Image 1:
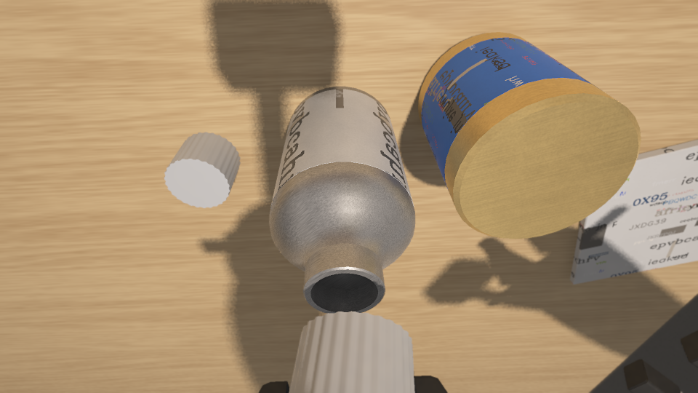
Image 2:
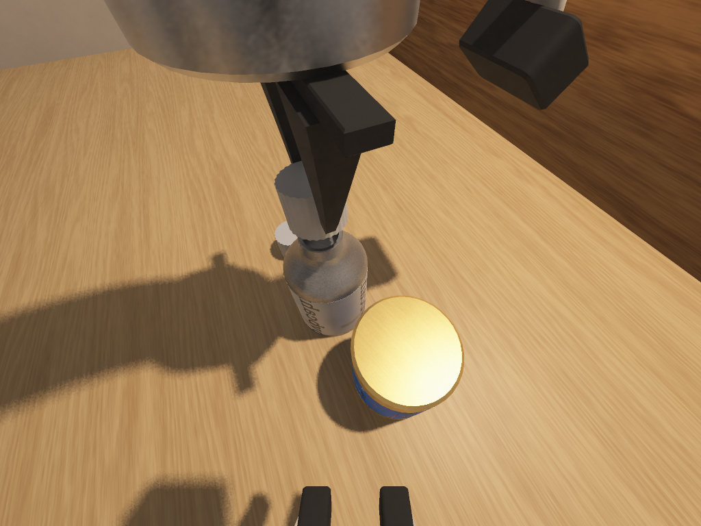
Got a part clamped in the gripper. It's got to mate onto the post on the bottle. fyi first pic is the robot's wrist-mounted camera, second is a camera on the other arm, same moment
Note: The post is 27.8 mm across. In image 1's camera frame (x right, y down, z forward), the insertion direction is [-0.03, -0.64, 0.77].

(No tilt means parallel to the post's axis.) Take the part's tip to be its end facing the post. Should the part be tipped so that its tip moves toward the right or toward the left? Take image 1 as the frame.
Its tip should move toward the left.

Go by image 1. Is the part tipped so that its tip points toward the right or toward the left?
Its tip points toward the right.

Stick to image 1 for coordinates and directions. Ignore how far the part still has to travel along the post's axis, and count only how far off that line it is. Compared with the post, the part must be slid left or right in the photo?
Left

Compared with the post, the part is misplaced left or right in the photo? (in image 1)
Right

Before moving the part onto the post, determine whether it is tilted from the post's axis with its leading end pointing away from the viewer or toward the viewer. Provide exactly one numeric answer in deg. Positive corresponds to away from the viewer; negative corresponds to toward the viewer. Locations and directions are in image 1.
0

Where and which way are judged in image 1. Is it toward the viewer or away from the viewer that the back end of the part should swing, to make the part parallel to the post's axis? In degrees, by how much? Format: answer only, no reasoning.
0 degrees

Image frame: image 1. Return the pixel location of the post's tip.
(344, 294)

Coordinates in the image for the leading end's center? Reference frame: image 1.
(356, 341)

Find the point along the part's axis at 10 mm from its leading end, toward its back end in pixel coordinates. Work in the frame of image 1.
(353, 376)

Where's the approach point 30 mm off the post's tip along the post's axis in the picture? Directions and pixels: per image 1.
(346, 390)

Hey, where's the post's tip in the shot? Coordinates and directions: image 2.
(320, 233)

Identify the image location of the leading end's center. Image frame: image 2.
(318, 218)

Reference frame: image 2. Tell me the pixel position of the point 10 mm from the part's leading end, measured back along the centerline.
(315, 204)

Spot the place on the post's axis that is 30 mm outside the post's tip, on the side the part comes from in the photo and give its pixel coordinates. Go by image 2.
(313, 197)

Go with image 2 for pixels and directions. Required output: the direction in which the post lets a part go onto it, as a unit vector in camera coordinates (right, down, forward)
[0.01, 0.57, 0.82]

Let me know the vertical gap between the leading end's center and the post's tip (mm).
16.5

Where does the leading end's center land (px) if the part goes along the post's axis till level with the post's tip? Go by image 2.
(321, 237)

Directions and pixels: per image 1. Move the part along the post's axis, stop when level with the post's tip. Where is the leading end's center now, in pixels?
(353, 294)

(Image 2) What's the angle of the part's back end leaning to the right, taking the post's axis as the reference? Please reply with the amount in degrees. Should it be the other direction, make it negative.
-2

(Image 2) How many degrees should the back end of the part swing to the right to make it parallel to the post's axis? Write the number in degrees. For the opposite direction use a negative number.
2
